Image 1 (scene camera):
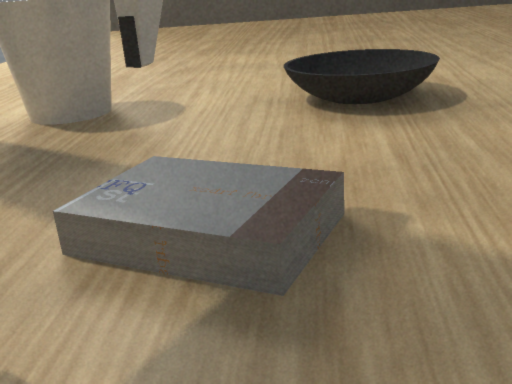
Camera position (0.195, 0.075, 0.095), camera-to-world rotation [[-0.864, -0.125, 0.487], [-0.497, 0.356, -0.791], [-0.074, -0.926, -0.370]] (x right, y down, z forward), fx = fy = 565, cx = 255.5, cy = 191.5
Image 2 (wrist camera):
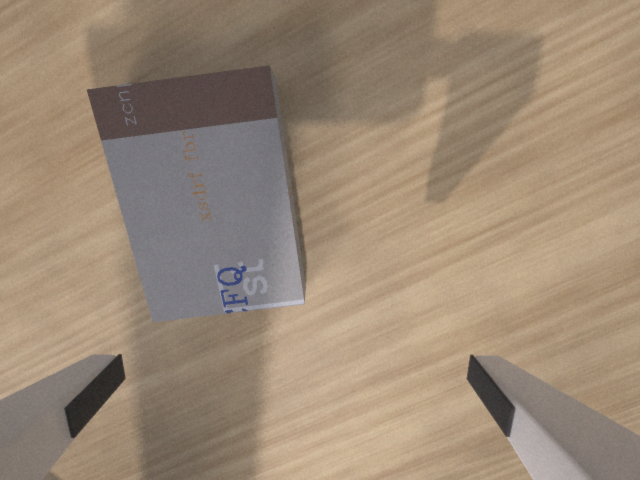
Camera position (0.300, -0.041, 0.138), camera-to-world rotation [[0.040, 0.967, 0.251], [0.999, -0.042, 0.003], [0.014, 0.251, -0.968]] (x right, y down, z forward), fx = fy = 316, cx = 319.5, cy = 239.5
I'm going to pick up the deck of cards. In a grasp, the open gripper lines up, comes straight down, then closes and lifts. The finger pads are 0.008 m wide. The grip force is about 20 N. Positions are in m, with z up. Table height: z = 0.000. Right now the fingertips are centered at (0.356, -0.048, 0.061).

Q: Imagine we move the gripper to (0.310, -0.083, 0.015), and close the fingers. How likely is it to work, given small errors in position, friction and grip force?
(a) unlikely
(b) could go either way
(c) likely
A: c

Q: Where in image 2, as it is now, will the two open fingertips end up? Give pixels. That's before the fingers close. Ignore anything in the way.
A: (80, 187) and (331, 189)
